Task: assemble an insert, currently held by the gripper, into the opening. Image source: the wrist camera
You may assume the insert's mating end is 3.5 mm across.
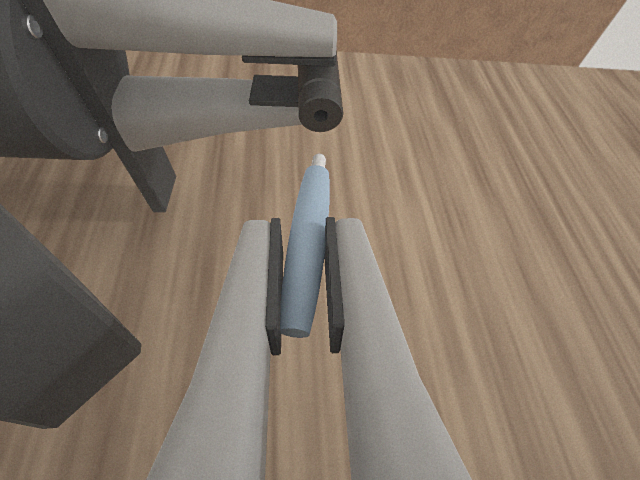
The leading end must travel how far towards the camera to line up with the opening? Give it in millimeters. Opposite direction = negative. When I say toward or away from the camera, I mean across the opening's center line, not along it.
3.2

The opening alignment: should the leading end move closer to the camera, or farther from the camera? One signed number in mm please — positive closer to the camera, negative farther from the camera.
3.2
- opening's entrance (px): (321, 116)
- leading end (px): (319, 157)
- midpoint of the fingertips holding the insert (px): (303, 235)
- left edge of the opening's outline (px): (313, 116)
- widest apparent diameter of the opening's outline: 15 px
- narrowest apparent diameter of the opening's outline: 12 px
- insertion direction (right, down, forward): [-0.04, -0.86, 0.52]
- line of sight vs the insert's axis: 47 degrees

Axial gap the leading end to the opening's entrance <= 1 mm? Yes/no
no
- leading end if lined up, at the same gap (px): (322, 148)
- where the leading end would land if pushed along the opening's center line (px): (317, 125)
